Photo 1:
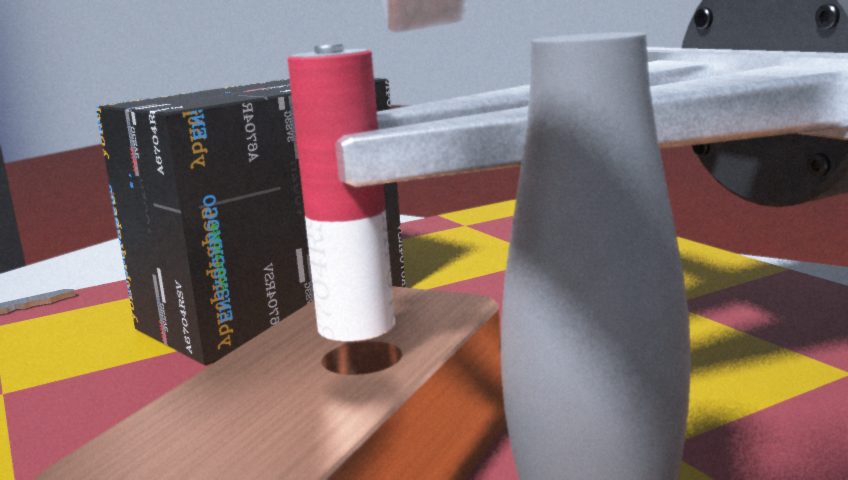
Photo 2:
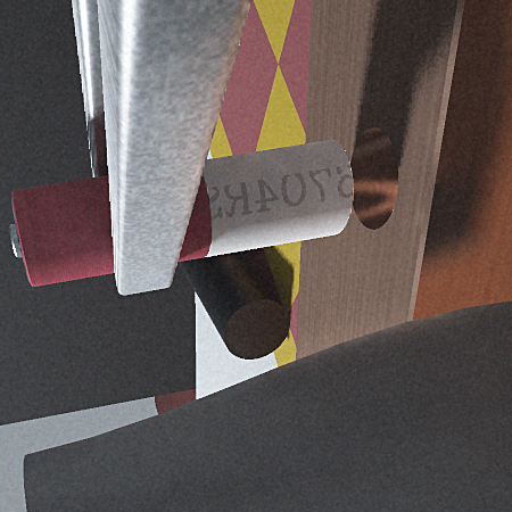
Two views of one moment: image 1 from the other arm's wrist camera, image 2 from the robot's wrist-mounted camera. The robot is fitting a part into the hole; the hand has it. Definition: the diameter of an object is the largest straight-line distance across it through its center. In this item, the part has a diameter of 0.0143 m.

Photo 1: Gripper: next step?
It's lined up and straight, so push it straight in.
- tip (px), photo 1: [356, 327]
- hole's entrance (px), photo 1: [362, 357]
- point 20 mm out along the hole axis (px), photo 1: [351, 255]
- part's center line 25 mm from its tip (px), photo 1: [343, 196]
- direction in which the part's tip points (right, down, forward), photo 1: [0.07, 0.96, 0.28]
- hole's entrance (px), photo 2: [371, 180]
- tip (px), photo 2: [333, 188]
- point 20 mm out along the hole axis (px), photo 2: [250, 200]
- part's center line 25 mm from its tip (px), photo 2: [180, 213]
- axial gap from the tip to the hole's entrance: 6.2 mm
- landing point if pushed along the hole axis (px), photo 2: [370, 182]
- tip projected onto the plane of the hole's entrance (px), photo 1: [359, 357]
